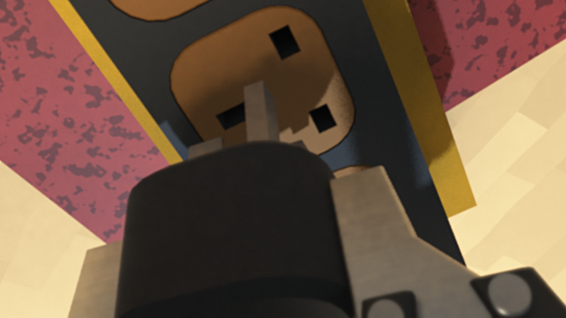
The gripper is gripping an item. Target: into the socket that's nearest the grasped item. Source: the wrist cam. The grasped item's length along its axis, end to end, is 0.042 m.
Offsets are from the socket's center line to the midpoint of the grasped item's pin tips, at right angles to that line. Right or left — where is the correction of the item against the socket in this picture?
Right
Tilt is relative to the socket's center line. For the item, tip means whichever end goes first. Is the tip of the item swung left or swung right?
It's swung right.
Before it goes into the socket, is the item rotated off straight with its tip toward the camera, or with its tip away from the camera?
It's rotated with its tip toward the camera.
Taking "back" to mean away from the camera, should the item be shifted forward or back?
forward
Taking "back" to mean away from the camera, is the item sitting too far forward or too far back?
too far back
